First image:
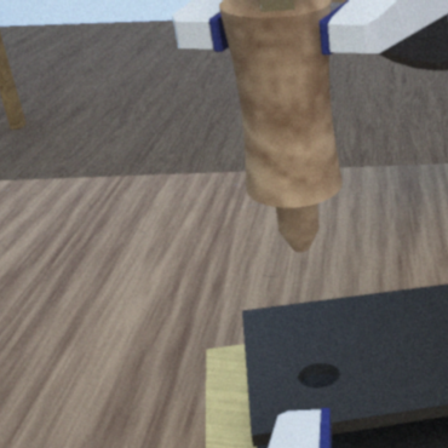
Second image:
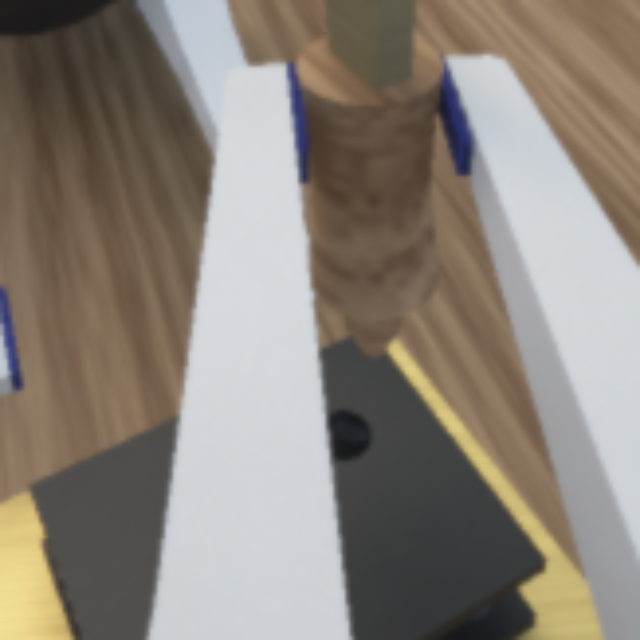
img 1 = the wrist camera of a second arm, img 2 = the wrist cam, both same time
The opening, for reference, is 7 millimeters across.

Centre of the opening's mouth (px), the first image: (319, 375)
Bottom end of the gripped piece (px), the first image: (301, 247)
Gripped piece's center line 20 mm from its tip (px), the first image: (288, 128)
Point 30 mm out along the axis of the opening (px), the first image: (302, 210)
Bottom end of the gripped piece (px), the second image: (374, 347)
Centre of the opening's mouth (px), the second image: (343, 434)
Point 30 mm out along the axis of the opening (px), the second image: (347, 262)
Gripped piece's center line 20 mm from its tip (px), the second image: (371, 204)
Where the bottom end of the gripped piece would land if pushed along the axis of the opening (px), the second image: (369, 466)
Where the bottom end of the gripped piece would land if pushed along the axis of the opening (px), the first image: (312, 358)
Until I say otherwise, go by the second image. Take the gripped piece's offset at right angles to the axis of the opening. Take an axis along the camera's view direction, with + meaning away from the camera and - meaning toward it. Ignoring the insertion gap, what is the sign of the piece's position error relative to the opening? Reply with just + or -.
-
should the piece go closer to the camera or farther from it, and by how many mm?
farther from the camera, 4.1 mm
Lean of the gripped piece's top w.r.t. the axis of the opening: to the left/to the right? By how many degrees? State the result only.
Left, 2°
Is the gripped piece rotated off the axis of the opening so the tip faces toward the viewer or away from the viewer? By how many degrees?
Toward, 4°
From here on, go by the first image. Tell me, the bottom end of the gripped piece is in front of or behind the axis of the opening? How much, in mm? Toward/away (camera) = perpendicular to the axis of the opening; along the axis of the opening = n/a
Behind, 5.2 mm
